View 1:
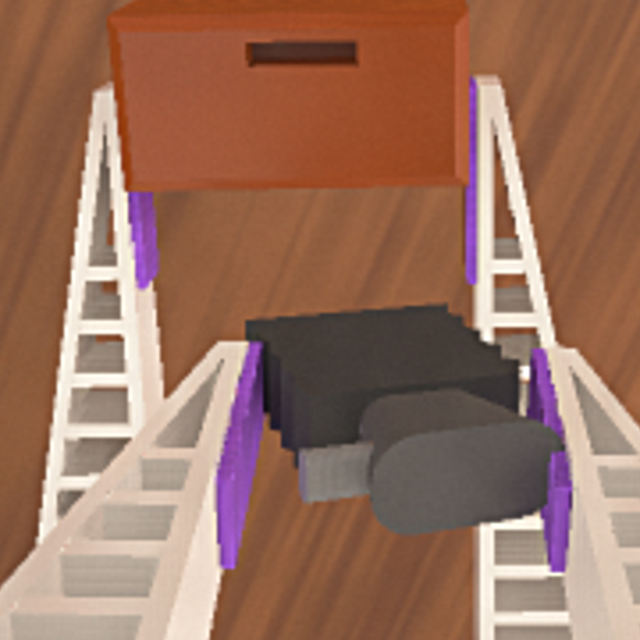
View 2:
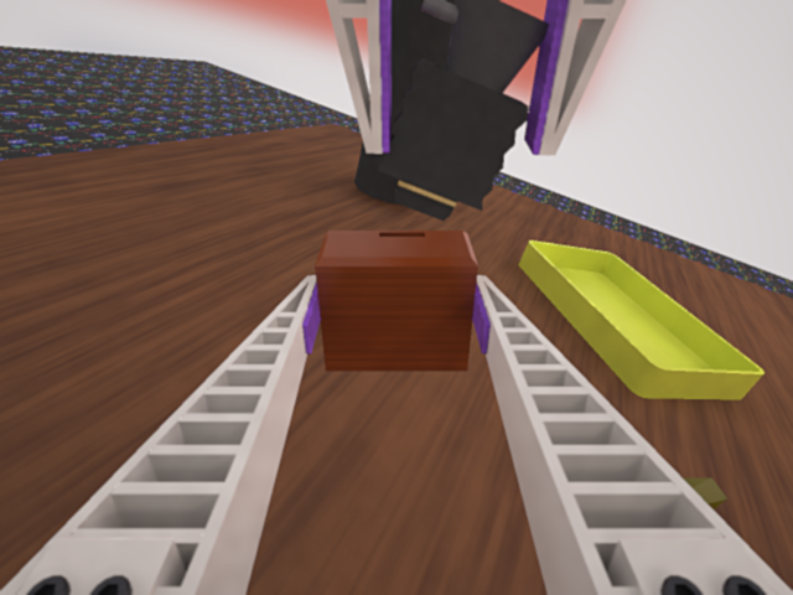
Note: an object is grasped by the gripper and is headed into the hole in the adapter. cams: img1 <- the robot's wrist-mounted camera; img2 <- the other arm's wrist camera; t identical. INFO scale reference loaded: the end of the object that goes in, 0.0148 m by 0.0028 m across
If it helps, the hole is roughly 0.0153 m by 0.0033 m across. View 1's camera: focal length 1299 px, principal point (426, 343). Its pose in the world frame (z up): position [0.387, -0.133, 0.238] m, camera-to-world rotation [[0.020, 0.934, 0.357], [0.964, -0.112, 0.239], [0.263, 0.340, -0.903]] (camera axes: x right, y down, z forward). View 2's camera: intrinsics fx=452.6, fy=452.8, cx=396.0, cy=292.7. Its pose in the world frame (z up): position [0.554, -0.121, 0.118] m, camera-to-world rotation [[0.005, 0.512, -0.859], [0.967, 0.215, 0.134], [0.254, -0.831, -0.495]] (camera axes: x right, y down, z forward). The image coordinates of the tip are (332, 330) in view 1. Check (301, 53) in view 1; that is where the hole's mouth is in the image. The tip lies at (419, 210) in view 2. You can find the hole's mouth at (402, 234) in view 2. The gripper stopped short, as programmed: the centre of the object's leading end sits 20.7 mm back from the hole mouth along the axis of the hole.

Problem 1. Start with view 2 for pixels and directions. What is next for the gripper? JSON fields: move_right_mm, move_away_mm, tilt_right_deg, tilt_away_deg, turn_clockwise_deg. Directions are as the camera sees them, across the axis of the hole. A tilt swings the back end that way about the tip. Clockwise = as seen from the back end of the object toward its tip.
{"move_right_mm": -5.0, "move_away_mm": 32.6, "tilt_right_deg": -21, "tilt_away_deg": -1, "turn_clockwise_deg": -3}
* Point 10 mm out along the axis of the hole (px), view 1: (295, 65)
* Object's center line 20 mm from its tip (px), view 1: (383, 384)
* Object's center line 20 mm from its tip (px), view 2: (452, 133)
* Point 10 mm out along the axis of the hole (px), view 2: (402, 206)
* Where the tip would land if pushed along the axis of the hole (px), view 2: (417, 282)
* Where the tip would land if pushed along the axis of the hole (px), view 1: (340, 281)
